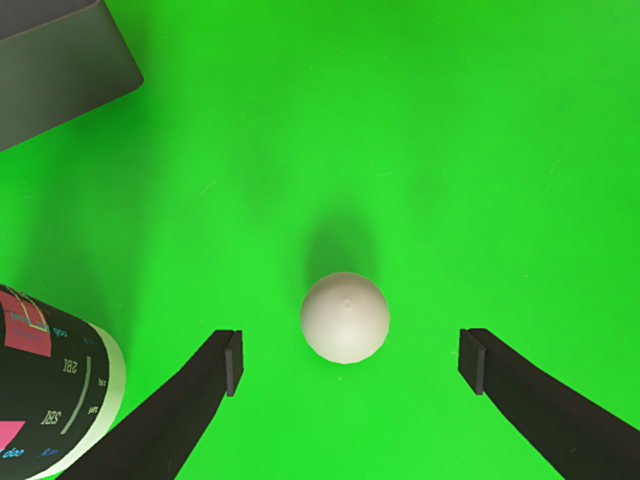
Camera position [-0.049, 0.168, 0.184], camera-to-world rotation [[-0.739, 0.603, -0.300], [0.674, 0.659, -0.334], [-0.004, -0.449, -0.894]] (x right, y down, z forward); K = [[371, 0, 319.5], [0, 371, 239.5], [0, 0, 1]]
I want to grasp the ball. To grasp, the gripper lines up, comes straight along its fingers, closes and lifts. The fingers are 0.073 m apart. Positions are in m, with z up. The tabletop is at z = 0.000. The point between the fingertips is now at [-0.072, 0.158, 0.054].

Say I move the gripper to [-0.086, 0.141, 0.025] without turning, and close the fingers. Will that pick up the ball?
Yes

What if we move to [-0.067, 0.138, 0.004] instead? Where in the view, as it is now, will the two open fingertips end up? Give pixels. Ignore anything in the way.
[229, 345] and [384, 344]

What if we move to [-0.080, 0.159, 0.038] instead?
[270, 346] and [460, 345]
